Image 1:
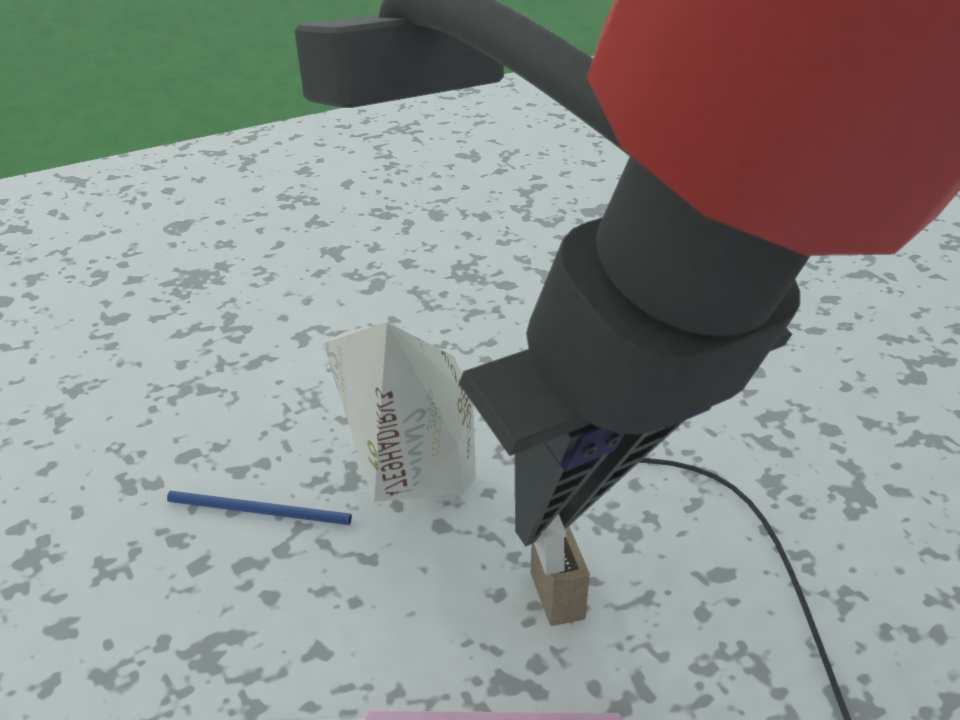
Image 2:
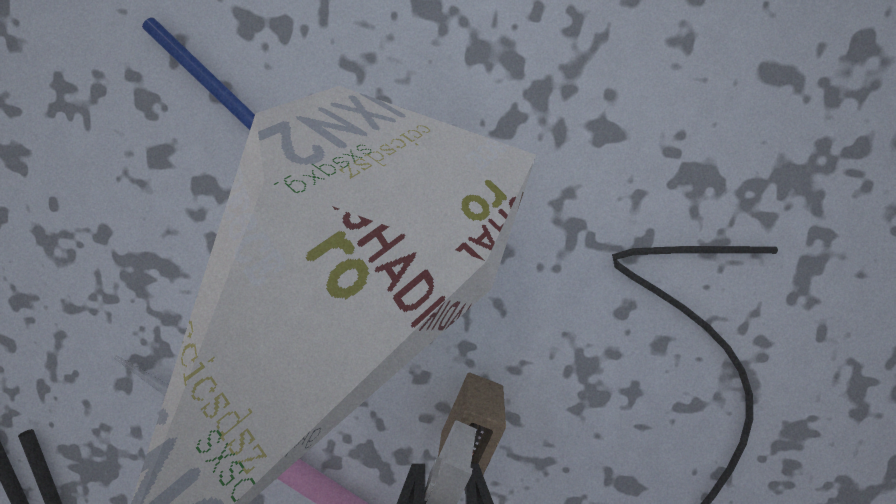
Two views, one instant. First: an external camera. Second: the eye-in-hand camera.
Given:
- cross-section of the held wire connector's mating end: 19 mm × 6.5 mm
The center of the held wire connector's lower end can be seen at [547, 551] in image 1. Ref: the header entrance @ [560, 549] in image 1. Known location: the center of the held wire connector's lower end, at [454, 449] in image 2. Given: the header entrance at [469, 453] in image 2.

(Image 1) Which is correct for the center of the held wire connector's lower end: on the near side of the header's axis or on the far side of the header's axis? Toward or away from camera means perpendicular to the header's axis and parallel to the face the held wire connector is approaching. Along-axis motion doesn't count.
Near side

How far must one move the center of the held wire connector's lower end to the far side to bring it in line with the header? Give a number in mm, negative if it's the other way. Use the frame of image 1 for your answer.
1.9

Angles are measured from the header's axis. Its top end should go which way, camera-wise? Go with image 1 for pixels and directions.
Away from the camera.

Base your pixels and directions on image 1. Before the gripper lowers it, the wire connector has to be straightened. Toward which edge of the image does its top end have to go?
Right

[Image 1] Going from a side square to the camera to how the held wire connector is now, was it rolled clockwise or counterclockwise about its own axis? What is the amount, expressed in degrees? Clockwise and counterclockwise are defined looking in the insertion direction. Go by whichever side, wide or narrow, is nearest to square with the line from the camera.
Counterclockwise, 15°

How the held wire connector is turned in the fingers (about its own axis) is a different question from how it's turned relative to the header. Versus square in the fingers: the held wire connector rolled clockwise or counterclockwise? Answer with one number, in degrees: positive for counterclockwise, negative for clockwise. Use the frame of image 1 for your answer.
-21
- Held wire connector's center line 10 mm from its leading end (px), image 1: [546, 531]
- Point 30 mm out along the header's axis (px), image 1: [564, 484]
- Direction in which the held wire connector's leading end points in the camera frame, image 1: [0.06, 0.77, 0.63]
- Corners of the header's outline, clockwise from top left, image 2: [470, 421], [494, 430], [468, 484], [446, 475]
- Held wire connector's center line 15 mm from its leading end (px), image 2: [446, 486]
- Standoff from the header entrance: 0.6 mm
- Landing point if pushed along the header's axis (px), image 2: [454, 448]
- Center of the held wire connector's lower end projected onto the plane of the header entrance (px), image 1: [547, 553]

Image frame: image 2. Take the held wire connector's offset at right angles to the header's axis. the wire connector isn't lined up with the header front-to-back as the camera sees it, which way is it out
forward, toward the camera

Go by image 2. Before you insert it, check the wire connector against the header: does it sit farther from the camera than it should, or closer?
Closer
